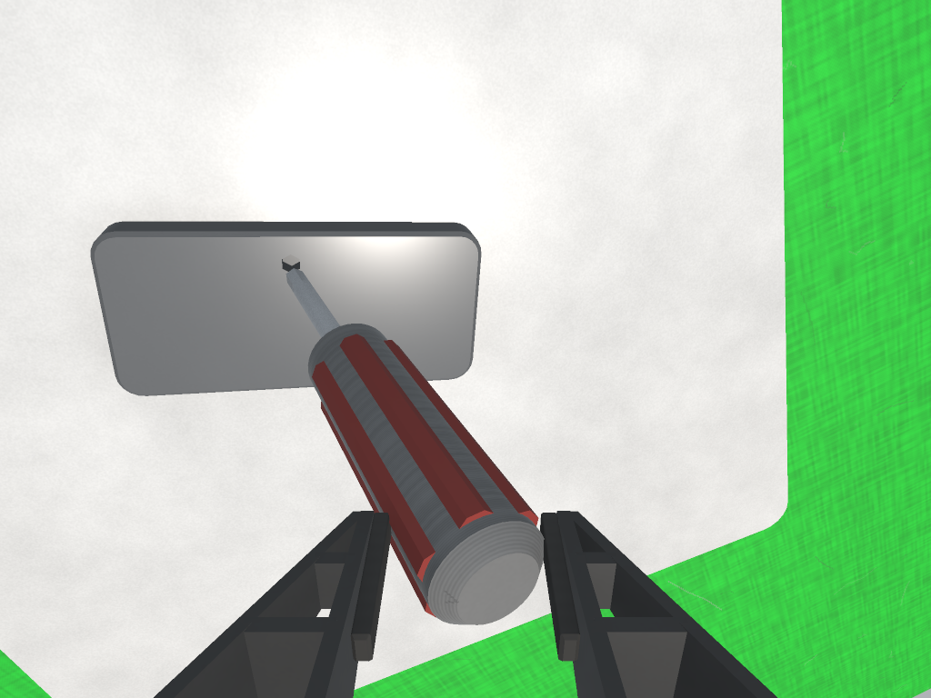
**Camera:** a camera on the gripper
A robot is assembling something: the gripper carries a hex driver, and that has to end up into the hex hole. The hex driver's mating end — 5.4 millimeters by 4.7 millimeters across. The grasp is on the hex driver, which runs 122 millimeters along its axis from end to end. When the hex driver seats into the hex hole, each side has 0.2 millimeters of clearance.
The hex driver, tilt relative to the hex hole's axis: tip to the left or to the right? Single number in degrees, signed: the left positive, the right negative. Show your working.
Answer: Tip at x=294, y=276
50 mm back along its center line: x=346, y=355
If it were straight, that would be at x=292, y=357
The difference has a component of 53.9 px to the right
At about 4.58 px/mm, that's 53.9 / 4.58 = 11.8 mm
Its rear end leans asin(11.8 / 50) = 14° that way, so its tip points to the left
Final answer: +14
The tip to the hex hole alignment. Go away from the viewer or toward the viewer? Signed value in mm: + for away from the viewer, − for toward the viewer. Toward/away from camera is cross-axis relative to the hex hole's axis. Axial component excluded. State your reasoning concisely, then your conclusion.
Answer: Tip at x=294, y=276, hex hole at x=291, y=264
Gap along the axis ≈ 3.1 mm
Pushed straight in, it lands at x=294, y=272
Its miss has a component of 8.4 px away from the viewer
Scale that way ≈ 3.25 px/mm
Offset = 8.4 / 3.25 = 2.6 mm
Final answer: -2.6
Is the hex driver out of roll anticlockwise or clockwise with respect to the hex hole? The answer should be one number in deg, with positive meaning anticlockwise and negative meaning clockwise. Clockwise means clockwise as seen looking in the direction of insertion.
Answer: +4
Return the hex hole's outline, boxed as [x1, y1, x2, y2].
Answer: [281, 255, 300, 272]
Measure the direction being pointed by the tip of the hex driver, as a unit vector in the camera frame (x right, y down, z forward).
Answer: [-0.44, -0.45, 0.78]
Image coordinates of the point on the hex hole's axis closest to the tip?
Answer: x=290, y=267
